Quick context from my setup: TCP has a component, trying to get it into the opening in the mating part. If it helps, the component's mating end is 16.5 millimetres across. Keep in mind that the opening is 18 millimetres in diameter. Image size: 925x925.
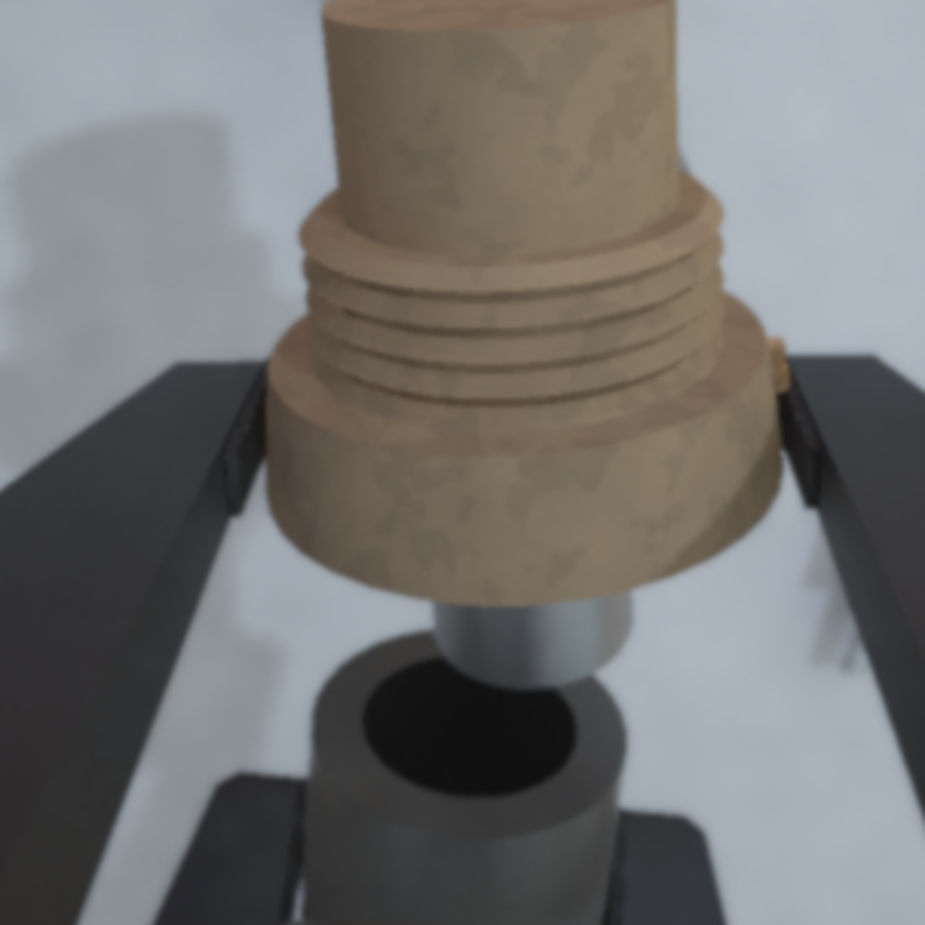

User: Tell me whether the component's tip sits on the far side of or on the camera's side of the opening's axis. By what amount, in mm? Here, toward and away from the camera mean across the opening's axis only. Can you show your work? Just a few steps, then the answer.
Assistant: Tip at (533,628), opening at (470,721)
Gap along the axis ≈ 8.1 mm
Pushed straight in, it lands at (524,709)
Its miss has a component of 18.4 px away from the camera
Scale that way ≈ 7.76 px/mm
Offset = 18.4 / 7.76 = 2.4 mm
Answer: far side, 2.4 mm
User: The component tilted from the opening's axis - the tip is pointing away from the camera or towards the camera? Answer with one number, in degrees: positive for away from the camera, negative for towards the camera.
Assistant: 1
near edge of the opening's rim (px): (460,797)
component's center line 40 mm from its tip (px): (507,162)
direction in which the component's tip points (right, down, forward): [0.05, 0.94, 0.34]
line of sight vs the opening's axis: 52°
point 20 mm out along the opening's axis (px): (491,510)
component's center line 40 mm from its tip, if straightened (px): (587,163)
